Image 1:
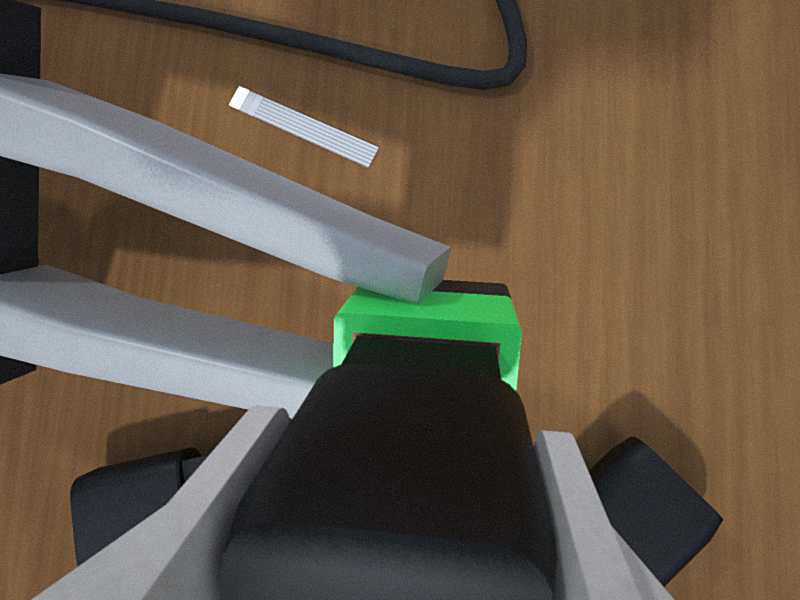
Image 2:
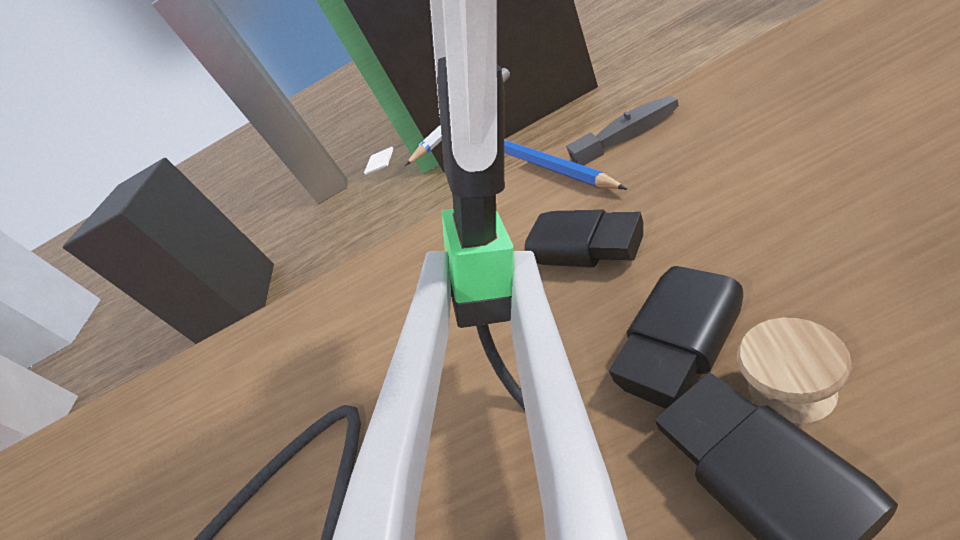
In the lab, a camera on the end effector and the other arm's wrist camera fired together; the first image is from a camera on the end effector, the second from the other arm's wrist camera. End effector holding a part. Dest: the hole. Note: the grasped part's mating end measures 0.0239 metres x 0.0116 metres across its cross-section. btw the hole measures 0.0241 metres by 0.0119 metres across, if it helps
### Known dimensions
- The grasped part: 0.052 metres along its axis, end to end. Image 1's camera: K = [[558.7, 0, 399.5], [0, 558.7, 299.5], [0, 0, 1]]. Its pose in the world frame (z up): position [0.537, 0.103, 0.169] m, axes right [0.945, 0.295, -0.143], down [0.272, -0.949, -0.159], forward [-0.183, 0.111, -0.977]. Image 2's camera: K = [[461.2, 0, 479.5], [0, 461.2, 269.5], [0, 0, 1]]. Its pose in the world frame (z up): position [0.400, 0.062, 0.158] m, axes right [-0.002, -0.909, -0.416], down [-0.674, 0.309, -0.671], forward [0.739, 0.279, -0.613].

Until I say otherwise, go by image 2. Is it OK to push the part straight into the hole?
Yes. It's lined up and straight, so push it straight in.
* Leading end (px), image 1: (423, 373)
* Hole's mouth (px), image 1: (423, 372)
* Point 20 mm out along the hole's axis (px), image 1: (414, 427)
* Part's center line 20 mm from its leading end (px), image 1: (413, 428)
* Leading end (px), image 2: (474, 227)
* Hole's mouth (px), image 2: (474, 227)
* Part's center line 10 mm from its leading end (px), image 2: (473, 200)
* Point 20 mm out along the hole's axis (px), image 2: (472, 172)
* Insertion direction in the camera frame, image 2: [0.03, 0.83, 0.56]
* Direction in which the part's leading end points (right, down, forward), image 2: [0.03, 0.83, 0.56]
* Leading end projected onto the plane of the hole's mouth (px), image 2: (474, 227)
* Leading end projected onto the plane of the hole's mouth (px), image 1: (423, 372)
